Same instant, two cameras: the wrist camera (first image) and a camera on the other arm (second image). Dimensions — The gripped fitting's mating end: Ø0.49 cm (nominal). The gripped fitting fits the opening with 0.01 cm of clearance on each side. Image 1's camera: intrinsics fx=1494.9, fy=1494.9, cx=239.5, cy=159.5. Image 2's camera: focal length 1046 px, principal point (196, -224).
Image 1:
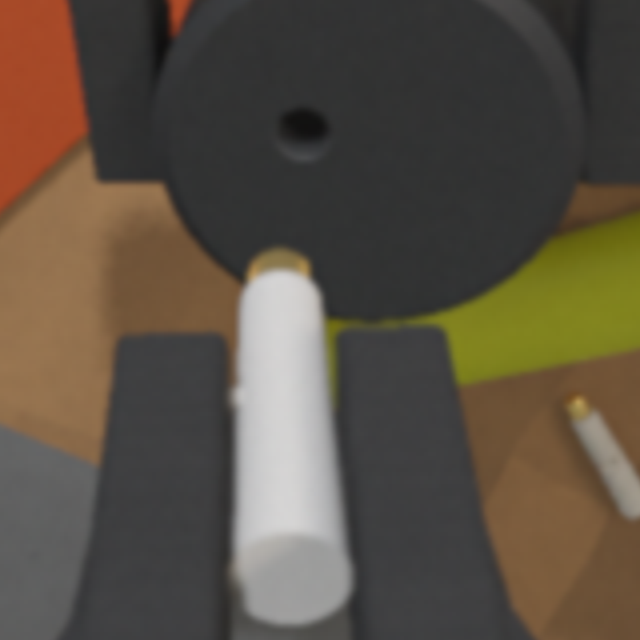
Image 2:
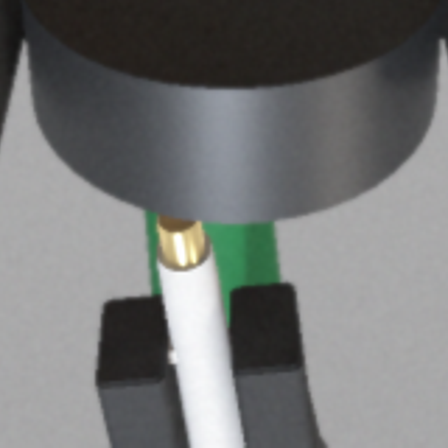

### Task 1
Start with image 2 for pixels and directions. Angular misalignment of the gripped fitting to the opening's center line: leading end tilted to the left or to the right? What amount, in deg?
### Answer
6° left
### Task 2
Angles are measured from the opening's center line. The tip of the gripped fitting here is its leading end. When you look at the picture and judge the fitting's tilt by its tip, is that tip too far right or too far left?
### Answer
The tip is too far left.
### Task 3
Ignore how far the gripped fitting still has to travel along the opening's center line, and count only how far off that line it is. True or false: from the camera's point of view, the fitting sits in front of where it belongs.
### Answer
False
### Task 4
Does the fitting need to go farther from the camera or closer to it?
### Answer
Closer to the camera, by 3.4 mm.
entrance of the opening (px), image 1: (303, 133)
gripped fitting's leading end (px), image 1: (279, 273)
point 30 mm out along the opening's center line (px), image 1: (272, 310)
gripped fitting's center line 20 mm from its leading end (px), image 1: (284, 422)
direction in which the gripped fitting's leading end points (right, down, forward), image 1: [0.00, -0.47, 0.88]
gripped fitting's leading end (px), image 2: (178, 216)
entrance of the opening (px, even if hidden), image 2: (177, 97)
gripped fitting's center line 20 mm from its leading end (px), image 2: (201, 342)
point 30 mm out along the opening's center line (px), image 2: (185, 312)
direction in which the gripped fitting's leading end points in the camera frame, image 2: [-0.13, -0.91, -0.38]
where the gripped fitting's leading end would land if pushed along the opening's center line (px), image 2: (172, 76)
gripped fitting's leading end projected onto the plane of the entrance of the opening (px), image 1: (297, 165)
